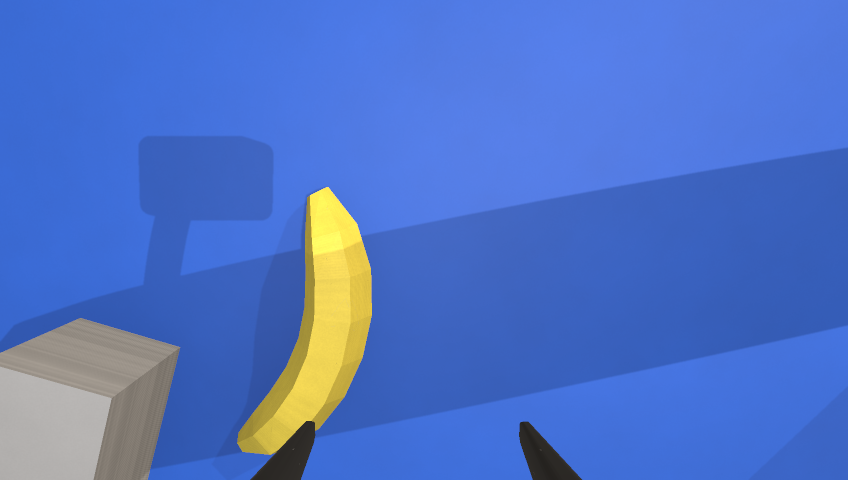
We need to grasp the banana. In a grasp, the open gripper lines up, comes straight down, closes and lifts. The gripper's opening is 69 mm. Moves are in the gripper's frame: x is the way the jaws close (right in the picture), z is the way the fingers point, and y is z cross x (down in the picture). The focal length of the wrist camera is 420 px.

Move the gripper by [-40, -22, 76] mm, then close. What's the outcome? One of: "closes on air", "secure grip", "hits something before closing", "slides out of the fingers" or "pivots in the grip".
secure grip

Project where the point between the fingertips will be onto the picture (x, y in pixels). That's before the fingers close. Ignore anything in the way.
[339, 298]

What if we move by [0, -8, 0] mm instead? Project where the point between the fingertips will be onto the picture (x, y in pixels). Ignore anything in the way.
[417, 407]

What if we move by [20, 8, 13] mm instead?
[471, 429]
